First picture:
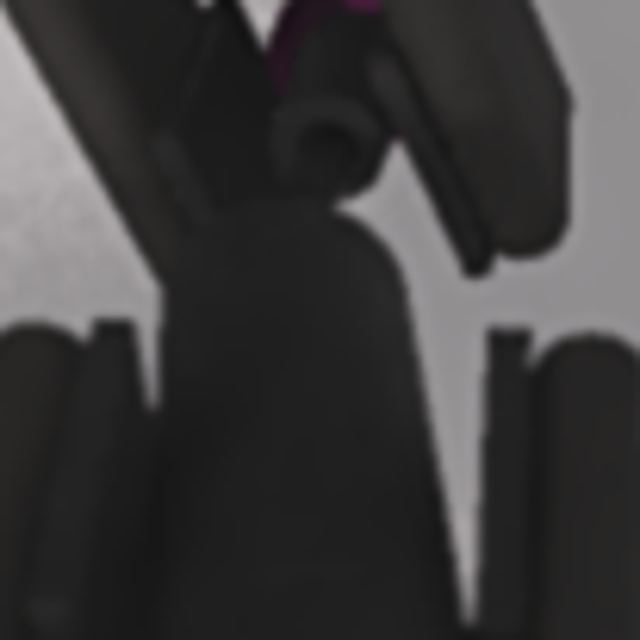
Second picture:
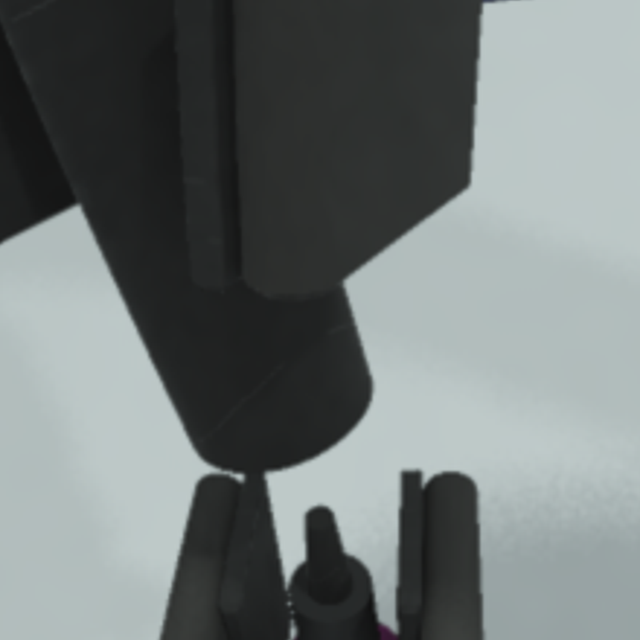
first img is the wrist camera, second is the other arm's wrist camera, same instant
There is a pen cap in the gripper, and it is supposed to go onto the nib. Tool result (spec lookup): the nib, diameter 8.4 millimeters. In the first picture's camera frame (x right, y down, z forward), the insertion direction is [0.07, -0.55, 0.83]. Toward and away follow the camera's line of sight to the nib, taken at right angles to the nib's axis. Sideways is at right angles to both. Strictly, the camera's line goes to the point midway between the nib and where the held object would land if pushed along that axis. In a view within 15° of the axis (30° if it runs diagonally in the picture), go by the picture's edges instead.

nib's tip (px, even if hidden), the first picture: (302, 218)
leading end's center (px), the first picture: (284, 308)
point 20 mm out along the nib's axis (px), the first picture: (239, 394)
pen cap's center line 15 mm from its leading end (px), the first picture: (295, 464)
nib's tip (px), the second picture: (319, 517)
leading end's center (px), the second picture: (281, 409)
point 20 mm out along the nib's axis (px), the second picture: (290, 324)
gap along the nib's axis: 12.7 mm
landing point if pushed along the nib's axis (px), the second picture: (301, 522)
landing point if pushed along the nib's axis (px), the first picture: (320, 204)
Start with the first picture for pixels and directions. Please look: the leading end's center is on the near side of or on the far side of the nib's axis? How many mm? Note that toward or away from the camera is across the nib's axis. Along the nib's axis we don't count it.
near side, 1.3 mm
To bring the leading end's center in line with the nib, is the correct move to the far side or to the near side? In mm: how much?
far side, 1.3 mm
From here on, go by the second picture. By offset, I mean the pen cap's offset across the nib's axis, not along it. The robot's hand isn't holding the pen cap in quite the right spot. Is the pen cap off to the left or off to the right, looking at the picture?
It's off to the left.
